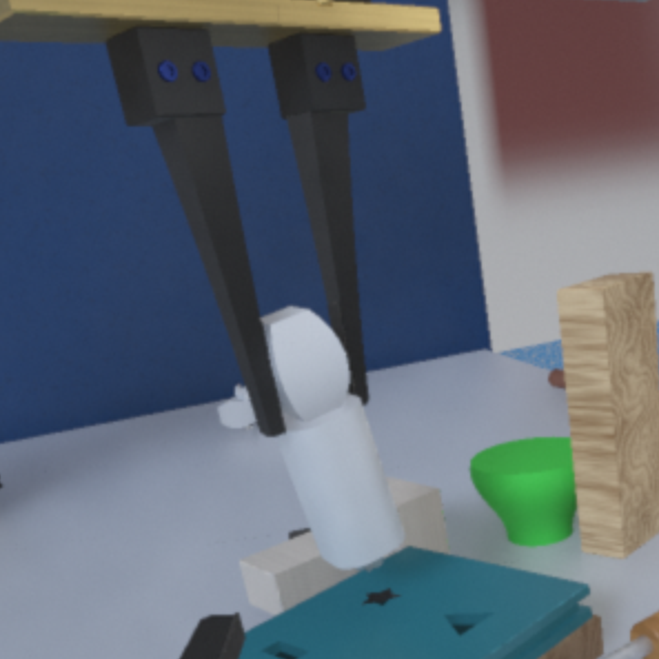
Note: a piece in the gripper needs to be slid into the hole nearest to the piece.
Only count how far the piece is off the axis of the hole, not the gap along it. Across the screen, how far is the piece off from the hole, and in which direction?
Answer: 1.2 mm to the left
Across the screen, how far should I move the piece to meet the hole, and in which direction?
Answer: 1.2 mm to the right
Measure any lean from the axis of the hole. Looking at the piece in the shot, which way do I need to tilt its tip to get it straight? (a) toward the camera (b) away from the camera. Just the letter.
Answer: a
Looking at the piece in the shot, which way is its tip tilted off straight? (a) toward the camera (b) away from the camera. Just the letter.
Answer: b
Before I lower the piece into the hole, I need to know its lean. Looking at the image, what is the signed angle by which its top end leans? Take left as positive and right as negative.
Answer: 8°
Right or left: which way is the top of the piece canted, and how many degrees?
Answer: Left, 8 degrees
